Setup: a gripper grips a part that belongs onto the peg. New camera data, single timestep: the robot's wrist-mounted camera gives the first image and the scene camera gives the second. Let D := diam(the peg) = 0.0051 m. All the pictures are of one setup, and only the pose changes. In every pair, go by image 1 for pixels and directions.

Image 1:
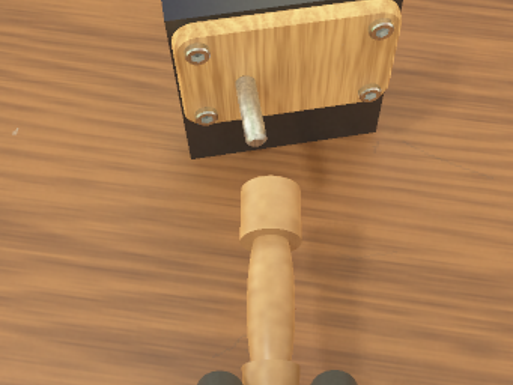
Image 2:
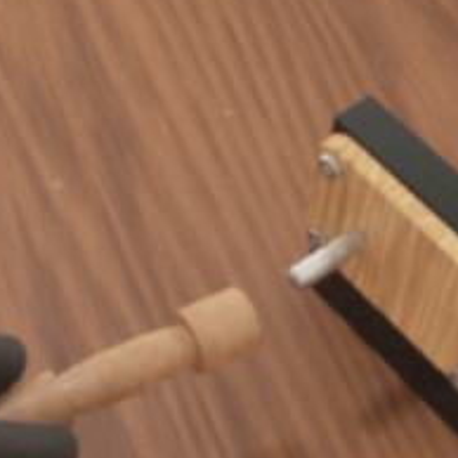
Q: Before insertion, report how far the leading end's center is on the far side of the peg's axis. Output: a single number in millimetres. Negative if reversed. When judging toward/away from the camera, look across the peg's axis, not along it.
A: 0
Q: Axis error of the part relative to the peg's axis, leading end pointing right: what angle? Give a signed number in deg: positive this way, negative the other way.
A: 10
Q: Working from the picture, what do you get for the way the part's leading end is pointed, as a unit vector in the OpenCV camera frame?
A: [-0.01, -0.88, 0.47]

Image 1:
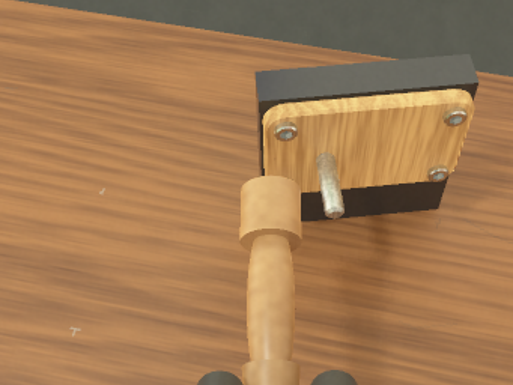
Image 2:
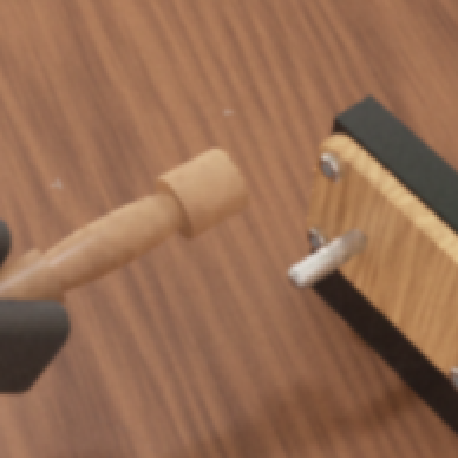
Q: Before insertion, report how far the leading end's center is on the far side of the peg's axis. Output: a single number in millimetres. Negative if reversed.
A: -22
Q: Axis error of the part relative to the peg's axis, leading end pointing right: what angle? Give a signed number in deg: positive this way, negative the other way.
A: 6
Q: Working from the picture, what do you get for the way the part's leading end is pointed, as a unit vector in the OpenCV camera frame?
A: [-0.01, -0.88, 0.47]
